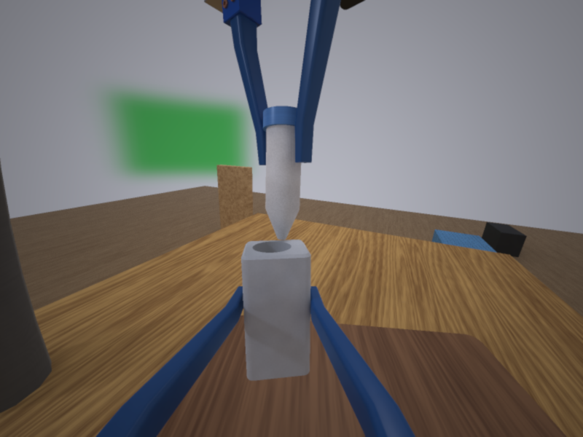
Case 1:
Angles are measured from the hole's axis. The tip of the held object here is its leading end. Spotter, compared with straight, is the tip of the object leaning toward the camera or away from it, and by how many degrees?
Toward the camera, 2°
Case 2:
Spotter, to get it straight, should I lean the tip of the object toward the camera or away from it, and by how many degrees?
Away from the camera, 2°
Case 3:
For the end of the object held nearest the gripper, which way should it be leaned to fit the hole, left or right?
left
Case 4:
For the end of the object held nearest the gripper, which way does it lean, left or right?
right
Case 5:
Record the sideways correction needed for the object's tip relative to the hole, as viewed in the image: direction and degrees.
Right, 2°
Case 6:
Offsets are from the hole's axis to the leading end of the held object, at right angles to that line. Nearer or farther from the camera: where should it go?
nearer
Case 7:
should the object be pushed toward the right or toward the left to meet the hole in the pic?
toward the left
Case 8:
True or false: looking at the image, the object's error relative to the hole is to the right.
True
